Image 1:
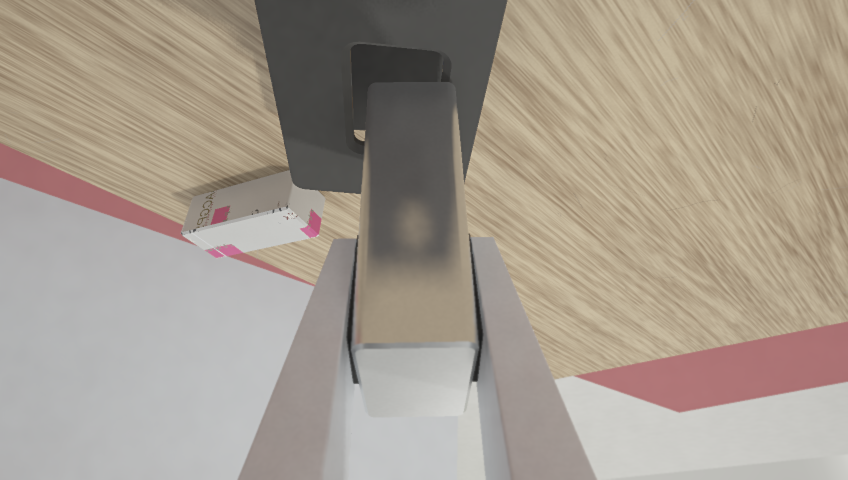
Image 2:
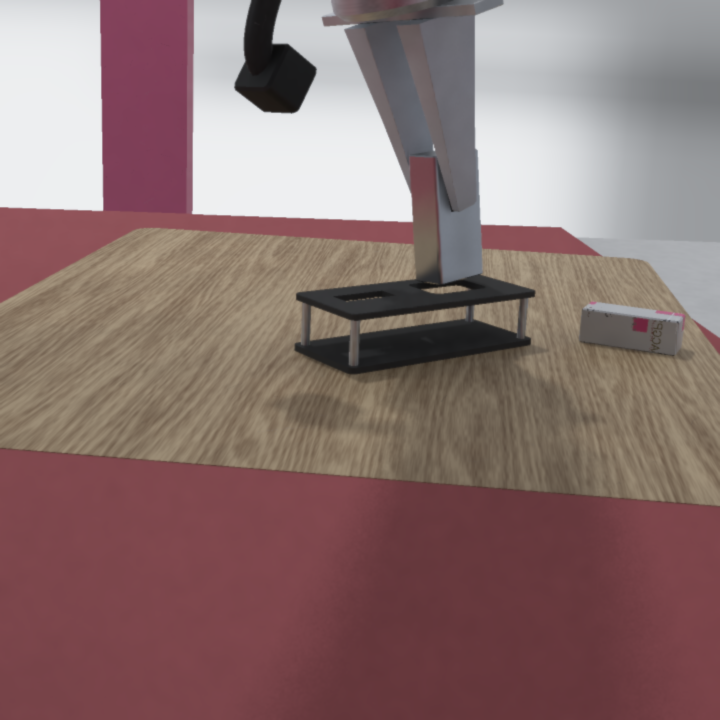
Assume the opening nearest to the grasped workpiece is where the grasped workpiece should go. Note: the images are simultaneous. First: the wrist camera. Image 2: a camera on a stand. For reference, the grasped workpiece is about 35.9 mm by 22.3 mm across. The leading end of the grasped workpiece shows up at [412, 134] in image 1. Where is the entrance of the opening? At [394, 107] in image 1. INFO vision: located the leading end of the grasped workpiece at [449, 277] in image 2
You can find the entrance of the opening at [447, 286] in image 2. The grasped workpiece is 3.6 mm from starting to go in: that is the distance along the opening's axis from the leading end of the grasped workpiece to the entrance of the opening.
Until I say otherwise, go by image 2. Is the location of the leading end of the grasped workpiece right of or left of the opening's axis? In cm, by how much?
right, 0.07 cm
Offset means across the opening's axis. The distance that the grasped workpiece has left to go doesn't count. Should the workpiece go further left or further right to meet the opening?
left
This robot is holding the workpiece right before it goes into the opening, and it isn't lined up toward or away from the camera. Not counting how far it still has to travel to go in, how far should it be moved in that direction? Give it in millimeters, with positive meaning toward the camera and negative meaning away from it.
+8.0 mm
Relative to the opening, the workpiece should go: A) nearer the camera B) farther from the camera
A
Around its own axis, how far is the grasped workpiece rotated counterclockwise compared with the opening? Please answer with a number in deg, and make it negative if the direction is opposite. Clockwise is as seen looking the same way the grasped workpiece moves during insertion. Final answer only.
4
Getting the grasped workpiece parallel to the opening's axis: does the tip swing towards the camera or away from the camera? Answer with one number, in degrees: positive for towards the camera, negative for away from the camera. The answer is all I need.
1
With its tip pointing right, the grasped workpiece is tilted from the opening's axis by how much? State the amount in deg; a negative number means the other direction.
7
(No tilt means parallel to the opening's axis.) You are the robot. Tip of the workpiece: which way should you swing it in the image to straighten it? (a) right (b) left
b
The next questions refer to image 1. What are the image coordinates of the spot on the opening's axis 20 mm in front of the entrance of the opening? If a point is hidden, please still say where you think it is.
[388, 165]
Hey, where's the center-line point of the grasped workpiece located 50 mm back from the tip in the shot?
[414, 288]
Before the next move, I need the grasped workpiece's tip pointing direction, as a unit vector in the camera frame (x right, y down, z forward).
[-0.02, -0.80, 0.60]
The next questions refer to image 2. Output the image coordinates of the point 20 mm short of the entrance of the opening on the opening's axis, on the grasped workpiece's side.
[450, 251]
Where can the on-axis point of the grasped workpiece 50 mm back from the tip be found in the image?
[445, 191]
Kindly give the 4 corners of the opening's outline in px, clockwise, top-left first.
[410, 284], [458, 279], [485, 287], [436, 293]
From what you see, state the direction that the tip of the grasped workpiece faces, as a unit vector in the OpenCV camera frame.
[0.07, 0.96, 0.28]
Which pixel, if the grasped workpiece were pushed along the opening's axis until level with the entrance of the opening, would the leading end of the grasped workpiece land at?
[449, 283]
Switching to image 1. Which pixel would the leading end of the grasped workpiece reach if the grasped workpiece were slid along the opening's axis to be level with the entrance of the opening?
[413, 124]
